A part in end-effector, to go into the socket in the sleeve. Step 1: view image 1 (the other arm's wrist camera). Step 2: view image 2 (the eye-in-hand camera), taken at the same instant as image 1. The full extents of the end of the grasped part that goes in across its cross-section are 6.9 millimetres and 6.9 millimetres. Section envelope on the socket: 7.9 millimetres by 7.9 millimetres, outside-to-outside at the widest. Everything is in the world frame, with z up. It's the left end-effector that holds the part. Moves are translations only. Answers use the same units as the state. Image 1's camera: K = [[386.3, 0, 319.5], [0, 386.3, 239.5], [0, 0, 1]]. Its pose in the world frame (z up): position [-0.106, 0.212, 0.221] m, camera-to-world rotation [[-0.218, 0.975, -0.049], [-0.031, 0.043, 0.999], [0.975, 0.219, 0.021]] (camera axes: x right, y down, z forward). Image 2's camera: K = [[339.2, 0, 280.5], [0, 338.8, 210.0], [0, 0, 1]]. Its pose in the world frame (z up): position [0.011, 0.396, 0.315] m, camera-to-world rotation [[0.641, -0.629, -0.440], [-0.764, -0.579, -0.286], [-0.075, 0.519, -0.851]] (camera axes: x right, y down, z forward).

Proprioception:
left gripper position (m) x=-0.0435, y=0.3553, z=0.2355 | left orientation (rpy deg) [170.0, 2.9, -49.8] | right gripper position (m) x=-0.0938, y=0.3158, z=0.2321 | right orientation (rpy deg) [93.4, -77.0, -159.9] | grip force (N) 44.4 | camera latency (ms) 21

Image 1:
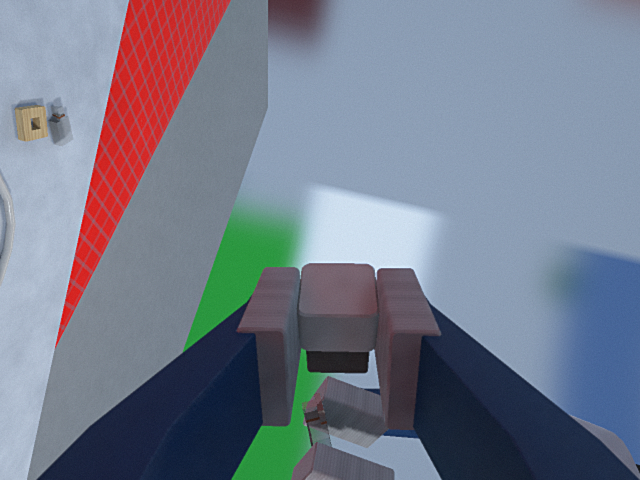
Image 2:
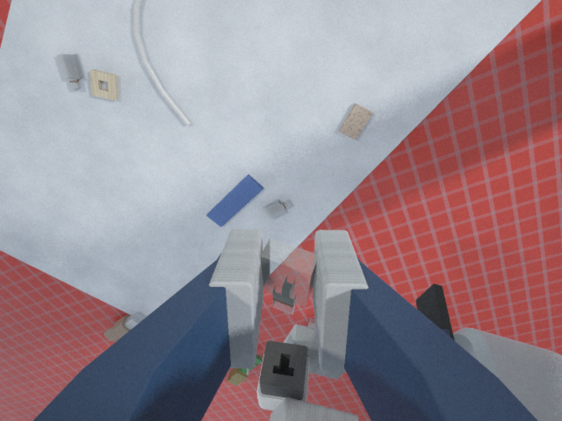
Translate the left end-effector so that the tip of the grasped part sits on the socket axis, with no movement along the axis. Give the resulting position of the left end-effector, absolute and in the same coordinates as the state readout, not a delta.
x=-0.0449, y=0.3542, z=0.2438
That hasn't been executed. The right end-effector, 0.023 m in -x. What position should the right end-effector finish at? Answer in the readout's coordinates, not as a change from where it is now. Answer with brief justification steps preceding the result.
Now at x=-0.0938, y=0.3158, z=0.2321
Move by x=-0.0230, y=0.0000, z=0.0000
x: -0.0938 - 0.0230 = -0.1168
y: 0.3158 + 0.0000 = 0.3158
z: 0.2321 + 0.0000 = 0.2321
Answer: x=-0.1168, y=0.3158, z=0.2321
